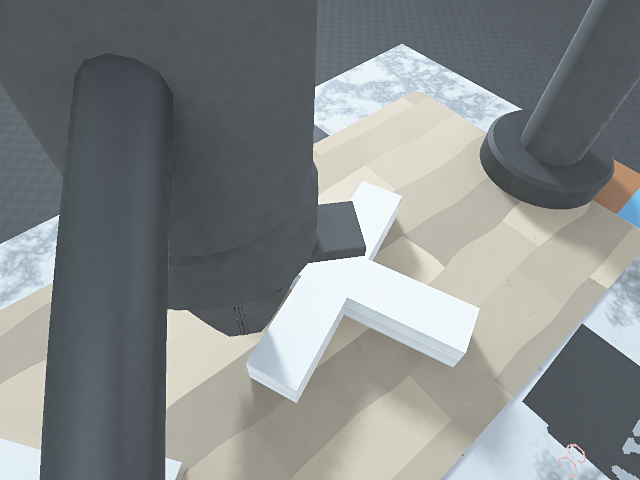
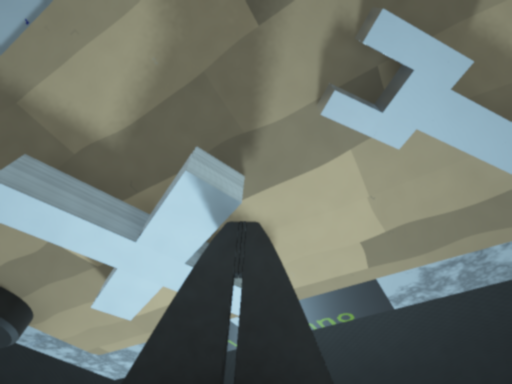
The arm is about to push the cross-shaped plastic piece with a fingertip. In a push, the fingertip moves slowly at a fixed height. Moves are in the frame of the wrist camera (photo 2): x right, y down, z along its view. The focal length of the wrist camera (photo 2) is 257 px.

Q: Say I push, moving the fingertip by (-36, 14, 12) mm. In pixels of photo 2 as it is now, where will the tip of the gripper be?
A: (178, 246)

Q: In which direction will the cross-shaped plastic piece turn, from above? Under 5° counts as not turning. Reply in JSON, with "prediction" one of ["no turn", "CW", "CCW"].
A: {"prediction": "CCW"}

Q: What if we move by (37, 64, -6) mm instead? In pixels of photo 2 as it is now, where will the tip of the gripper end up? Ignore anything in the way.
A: (320, 356)
